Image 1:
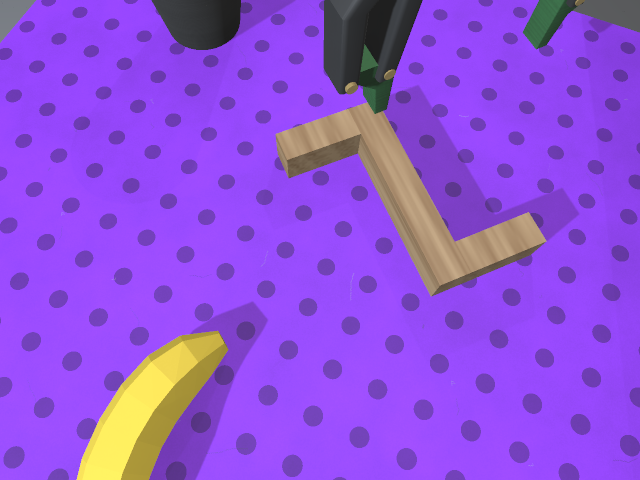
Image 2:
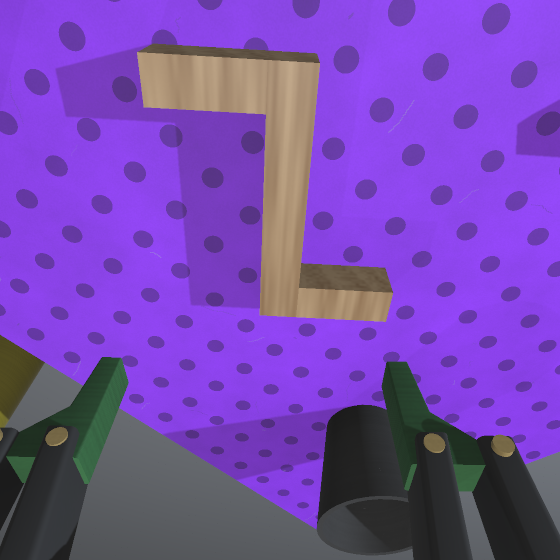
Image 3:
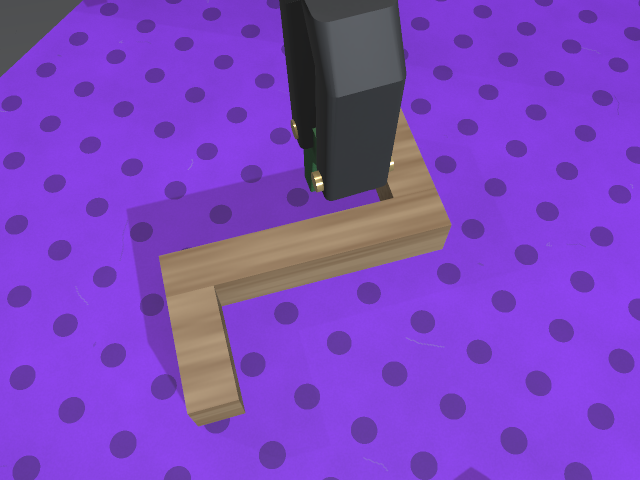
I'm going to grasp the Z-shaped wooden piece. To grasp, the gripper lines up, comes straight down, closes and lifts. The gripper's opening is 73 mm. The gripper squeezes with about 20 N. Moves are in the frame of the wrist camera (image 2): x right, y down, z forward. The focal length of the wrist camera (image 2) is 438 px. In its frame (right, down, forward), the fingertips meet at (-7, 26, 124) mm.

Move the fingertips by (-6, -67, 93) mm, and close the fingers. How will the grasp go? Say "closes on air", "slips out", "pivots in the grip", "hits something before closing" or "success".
success

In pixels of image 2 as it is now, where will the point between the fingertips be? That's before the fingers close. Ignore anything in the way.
(252, 197)

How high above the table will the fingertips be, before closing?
4 mm

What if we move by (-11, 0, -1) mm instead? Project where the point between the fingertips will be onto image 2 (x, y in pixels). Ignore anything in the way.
(213, 373)

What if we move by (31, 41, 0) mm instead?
(363, 517)

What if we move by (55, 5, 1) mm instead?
(447, 390)

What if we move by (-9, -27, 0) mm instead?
(222, 276)

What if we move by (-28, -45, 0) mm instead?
(154, 212)

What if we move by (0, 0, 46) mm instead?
(261, 347)

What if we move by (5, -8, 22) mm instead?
(272, 334)

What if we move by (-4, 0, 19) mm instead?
(244, 360)
